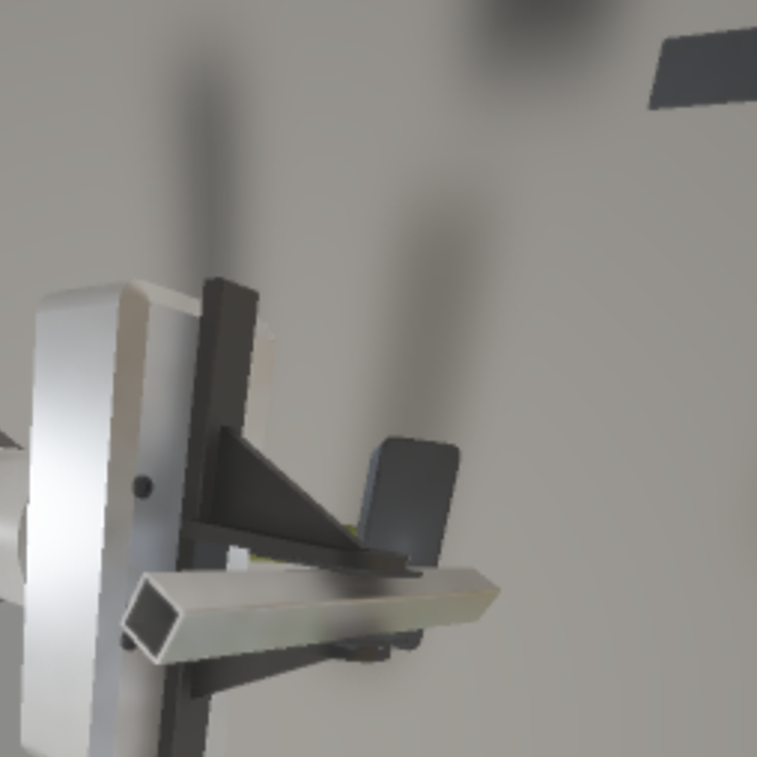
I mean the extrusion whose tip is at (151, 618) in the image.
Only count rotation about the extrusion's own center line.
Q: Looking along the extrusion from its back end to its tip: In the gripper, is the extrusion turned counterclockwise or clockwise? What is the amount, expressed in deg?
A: counterclockwise, 27°

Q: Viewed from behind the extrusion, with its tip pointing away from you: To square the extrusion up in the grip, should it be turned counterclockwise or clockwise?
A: clockwise
